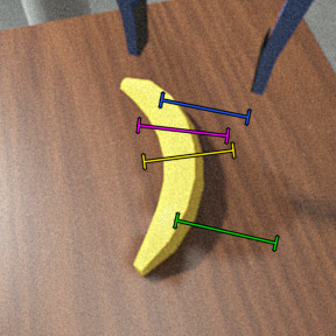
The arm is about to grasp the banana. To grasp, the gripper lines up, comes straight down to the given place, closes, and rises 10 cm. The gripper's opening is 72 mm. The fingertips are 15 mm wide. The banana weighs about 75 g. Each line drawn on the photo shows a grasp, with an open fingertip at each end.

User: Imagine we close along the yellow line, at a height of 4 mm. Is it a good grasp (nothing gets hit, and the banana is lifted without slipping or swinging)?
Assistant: Yes.
